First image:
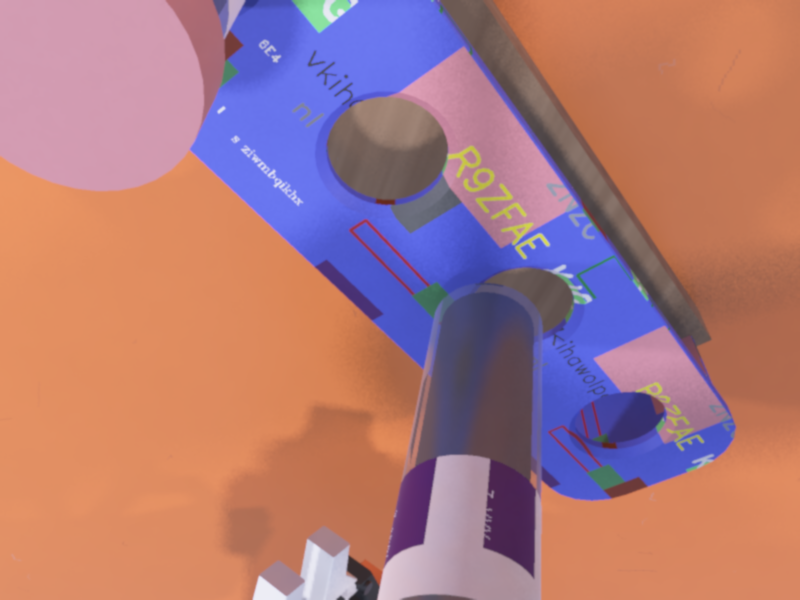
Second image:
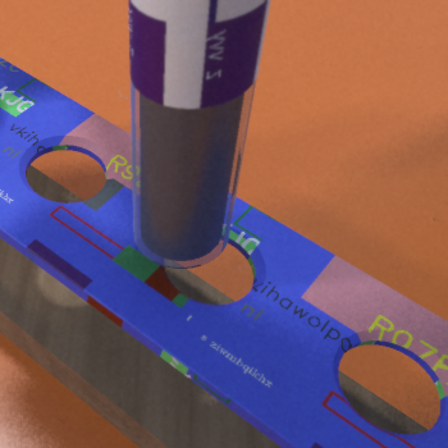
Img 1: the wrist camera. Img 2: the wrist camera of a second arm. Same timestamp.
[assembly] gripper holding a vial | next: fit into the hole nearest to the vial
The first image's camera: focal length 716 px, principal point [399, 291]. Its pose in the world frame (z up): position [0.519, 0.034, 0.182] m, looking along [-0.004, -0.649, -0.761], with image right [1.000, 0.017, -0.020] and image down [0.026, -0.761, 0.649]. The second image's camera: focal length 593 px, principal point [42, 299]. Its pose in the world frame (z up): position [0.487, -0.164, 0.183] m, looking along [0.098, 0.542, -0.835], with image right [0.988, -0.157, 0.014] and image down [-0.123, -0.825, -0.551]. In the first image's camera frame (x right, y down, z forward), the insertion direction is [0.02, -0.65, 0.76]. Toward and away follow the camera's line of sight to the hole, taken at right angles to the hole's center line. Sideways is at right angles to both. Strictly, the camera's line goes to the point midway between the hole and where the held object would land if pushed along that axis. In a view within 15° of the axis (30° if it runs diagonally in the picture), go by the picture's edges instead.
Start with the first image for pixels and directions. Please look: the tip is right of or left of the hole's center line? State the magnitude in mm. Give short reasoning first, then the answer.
Tip at [487, 323], hole at [522, 313]
Gap along the axis ≈ 8.1 mm
Pushed straight in, it lands at [485, 299]
Its miss has a component of 35.4 px left
Scale that way ≈ 4.39 px/mm
Offset = 35.4 / 4.39 = 8.1 mm
Answer: Left, 8.1 mm

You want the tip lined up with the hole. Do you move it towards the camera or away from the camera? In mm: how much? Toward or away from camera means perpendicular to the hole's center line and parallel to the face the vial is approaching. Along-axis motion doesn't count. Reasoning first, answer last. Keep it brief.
The first image: tip at [487, 323], hole at [522, 313]
The second image: tip at [180, 234], hole at [211, 262]
Let g be the gap along the axis, d the offset away from the first image's camera, and s the offset to the right in the first image
s ≈ -8.1 mm
In the first image it looks 1.0 mm out along the axis: 0.68 g + 0.73 d + 0.03 s = 1.0
In the second image it looks 3.7 mm out along the axis: 0.65 g - 0.52 d + 0.56 s = 3.7
Solving: g = 8.0 mm, d = -5.8 mm
Answer: Away, 5.8 mm

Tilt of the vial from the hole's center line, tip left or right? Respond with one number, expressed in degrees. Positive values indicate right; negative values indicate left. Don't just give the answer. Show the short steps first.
Tip at [487, 323]
50 mm back along its center line: [467, 514]
If it were straight, that would be at [509, 528]
The difference has a component of 38.8 px left
At about 6.05 px/mm, that's 38.8 / 6.05 = 6.4 mm
Its back end leans asin(6.4 / 50) = 7° that way, so its tip points right
Answer: 7

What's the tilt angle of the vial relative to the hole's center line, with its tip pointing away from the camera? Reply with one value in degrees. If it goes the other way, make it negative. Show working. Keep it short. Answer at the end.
Tip at [487, 323]
50 mm back along its center line: [467, 514]
If it were straight, that would be at [509, 528]
The difference has a component of 14.6 px towards the camera
At about 3.36 px/mm, that's 14.6 / 3.36 = 4.3 mm
Its back end leans asin(4.3 / 50) = 5° that way, so its tip points away from the camera
Answer: 5

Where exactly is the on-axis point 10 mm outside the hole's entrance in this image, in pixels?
[527, 344]

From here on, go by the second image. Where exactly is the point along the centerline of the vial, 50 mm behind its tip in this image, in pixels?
[193, 57]

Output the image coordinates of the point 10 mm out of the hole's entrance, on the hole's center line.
[221, 238]

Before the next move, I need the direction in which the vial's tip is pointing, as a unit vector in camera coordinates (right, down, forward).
[0.14, 0.57, 0.81]

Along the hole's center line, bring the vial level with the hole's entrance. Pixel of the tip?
[174, 254]
